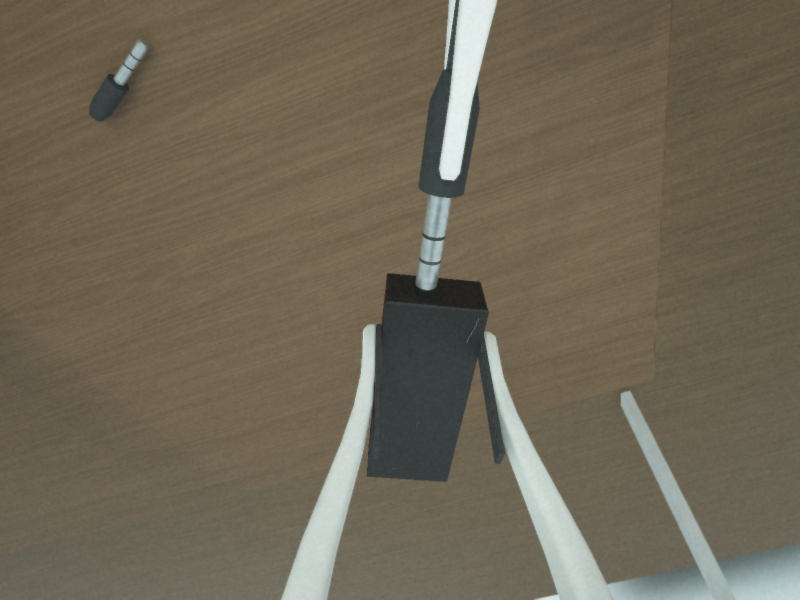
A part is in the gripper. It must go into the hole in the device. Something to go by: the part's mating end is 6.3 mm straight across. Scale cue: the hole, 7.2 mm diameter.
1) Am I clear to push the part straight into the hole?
Yes. It's lined up and straight, so push it straight in.
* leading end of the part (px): [425, 286]
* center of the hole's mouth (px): [424, 291]
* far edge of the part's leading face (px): [426, 283]
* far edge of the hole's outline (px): [425, 285]
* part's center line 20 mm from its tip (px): [435, 224]
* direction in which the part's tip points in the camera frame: [-0.11, 0.82, 0.55]
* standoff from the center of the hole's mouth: 1.7 mm
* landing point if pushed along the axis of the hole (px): [424, 291]
